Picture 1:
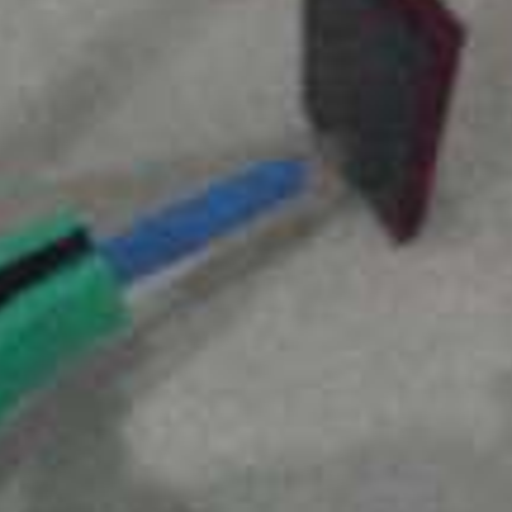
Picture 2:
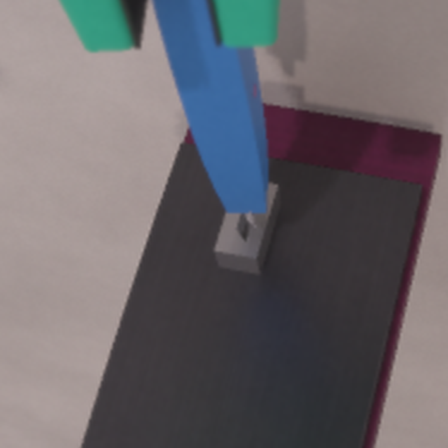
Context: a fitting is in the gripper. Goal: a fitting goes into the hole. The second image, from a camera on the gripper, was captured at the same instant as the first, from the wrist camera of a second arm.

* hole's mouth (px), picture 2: (246, 217)
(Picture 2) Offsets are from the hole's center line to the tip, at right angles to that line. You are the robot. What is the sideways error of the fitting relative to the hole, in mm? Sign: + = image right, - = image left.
+1 mm
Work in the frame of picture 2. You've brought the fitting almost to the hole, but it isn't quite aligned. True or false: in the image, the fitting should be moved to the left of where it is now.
True
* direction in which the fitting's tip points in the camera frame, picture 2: [0.01, 0.35, 0.94]
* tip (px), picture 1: (317, 161)
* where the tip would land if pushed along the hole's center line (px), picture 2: (254, 219)
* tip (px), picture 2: (252, 208)
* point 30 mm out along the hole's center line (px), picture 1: (226, 213)
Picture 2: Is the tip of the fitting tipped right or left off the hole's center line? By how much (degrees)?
0.9° right
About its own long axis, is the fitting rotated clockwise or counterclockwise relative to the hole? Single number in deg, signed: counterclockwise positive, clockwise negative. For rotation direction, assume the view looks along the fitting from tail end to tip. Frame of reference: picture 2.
12.0
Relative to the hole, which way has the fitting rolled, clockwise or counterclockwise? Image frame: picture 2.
counterclockwise
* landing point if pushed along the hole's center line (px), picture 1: (329, 155)
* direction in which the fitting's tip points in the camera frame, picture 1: [0.87, -0.43, 0.25]
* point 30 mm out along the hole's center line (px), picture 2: (221, 110)
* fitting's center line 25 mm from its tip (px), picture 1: (228, 206)
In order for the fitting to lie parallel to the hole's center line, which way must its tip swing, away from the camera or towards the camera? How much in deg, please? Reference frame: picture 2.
0.7° towards
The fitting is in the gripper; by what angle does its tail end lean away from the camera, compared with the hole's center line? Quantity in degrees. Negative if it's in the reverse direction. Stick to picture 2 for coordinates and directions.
-0.7
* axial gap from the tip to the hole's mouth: 4 mm
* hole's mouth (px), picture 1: (332, 159)
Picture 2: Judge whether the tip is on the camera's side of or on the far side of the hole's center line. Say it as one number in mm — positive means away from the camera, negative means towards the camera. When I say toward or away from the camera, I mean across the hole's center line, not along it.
-1
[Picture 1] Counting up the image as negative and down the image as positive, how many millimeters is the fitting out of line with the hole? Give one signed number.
-1 mm
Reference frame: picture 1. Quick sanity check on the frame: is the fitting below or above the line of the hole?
Above
